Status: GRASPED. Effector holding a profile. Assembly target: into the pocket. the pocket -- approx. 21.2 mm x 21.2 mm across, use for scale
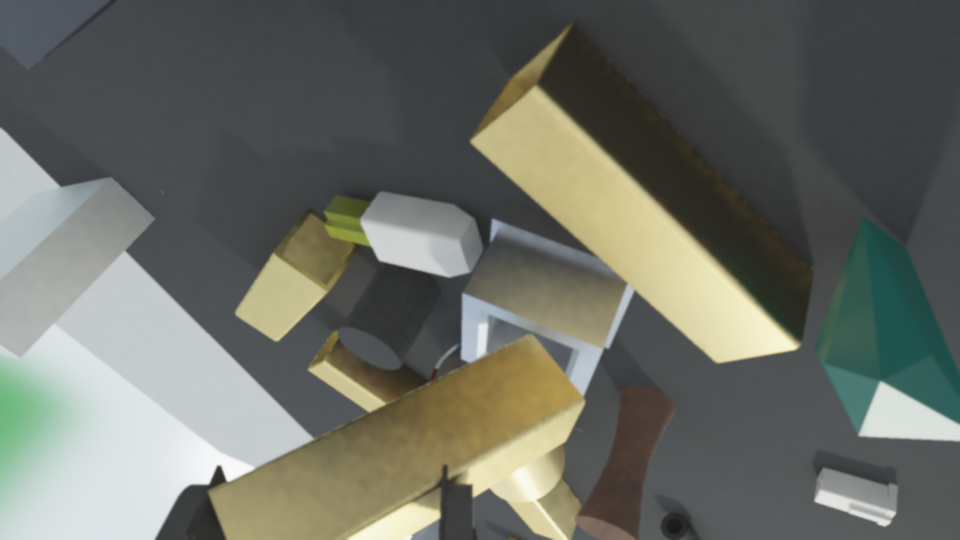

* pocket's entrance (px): [524, 354]
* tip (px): [547, 388]
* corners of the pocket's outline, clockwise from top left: [486, 316], [572, 351], [559, 389], [482, 357]
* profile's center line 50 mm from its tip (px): [344, 499]
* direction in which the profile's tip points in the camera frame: [0.83, -0.34, 0.45]
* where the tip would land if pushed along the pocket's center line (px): [558, 361]

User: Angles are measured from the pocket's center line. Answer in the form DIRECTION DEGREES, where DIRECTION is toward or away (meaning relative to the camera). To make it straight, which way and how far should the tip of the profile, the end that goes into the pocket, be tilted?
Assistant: toward 7.8

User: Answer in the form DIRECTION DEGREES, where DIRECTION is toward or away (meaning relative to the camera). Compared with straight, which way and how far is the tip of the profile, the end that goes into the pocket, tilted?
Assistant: away 7.8

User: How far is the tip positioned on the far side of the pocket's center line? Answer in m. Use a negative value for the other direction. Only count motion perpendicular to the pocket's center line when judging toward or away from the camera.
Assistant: -0.004

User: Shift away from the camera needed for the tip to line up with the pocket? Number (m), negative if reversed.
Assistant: 0.004

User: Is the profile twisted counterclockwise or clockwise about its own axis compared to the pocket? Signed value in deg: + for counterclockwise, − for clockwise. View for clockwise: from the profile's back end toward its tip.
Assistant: 0.4

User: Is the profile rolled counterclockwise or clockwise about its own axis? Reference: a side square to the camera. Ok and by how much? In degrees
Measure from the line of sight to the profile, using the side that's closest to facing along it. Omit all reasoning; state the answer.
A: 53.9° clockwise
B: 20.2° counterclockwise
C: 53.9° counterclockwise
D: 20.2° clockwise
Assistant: B

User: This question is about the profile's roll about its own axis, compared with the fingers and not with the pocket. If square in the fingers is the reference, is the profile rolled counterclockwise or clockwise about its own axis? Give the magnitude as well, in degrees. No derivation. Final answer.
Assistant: clockwise, 13.5°

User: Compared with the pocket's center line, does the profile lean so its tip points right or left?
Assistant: right

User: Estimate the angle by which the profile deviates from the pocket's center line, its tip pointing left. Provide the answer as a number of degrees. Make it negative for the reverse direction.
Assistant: -33.3
